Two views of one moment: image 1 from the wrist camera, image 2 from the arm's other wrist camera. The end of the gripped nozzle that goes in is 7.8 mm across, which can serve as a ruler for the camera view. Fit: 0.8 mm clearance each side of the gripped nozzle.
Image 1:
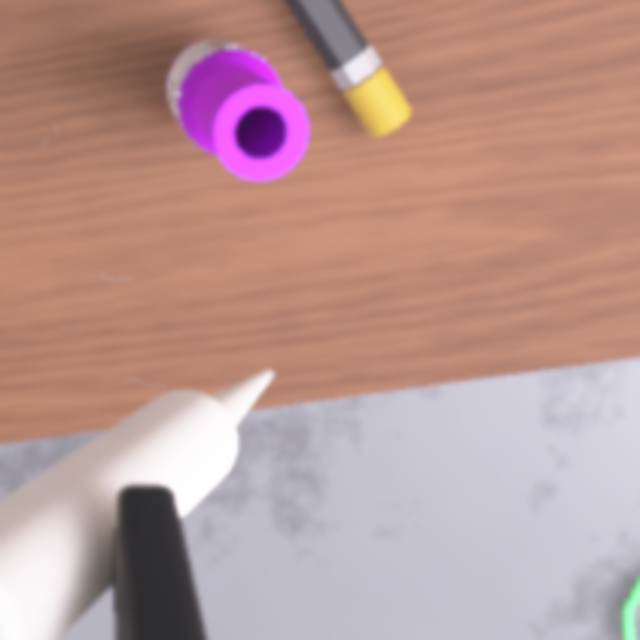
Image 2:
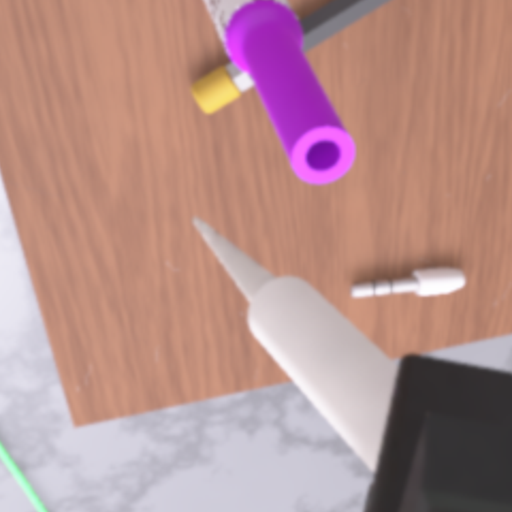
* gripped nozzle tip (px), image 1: [267, 373]
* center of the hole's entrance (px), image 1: [260, 132]
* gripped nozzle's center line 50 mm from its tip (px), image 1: [193, 433]
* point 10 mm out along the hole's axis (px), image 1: [267, 139]
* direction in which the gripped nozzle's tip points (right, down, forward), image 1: [0.35, -0.20, 0.92]
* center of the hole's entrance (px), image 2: [323, 155]
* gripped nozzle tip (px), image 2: [195, 220]
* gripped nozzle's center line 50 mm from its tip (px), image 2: [275, 302]
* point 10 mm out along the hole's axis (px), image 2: [334, 178]
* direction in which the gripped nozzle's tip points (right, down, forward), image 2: [-0.48, -0.41, 0.77]
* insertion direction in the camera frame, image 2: [-0.35, -0.68, 0.64]
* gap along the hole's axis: 24.9 mm
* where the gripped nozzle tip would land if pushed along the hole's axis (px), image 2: [175, 158]
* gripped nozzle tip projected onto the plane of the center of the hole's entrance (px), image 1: [252, 337]
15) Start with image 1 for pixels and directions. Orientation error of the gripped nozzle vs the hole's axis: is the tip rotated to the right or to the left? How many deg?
right, 18°
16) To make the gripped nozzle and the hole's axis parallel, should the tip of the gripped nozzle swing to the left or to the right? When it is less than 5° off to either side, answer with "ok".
left
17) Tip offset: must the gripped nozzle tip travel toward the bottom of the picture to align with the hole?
no
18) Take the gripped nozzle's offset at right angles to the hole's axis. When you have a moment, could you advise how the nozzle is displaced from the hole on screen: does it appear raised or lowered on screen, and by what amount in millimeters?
Lowered, 36.2 mm
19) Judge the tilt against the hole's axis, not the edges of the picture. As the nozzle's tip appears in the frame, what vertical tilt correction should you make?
Tip tilted up
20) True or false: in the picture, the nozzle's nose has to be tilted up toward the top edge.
True
